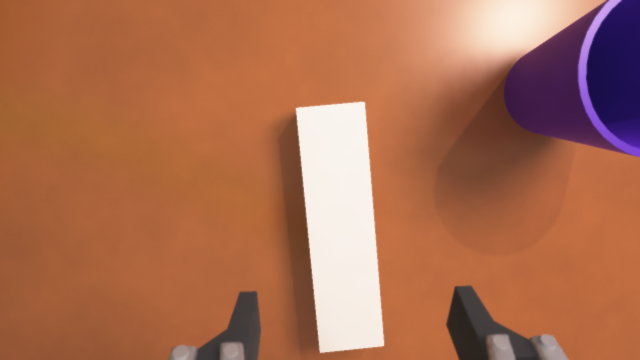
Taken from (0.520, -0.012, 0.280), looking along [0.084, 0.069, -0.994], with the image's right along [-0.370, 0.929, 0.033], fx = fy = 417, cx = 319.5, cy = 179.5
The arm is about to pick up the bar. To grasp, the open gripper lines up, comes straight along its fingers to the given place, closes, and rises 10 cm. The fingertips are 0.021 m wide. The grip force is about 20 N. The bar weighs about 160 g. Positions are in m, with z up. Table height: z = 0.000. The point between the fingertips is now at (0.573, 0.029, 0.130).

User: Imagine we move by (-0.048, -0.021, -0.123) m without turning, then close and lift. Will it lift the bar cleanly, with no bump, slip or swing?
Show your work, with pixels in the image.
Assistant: Open fingertips: (275, 156) and (385, 154)
Their height above the table: 0.006 m
Way in: clear.
The fingers overlap it by 0.028 m from their tips.
Width at the pads: 0.043 m
Once gripped, the pads press on it about 5° from head-on.
Weight: about 160 g
Center of mass: (339, 226)
The pads can hold that.
Answer: Yes.

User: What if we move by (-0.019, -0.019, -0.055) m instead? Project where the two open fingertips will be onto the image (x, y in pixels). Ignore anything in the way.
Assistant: (249, 217) and (394, 215)

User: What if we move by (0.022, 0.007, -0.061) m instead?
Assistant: (268, 305) and (405, 302)
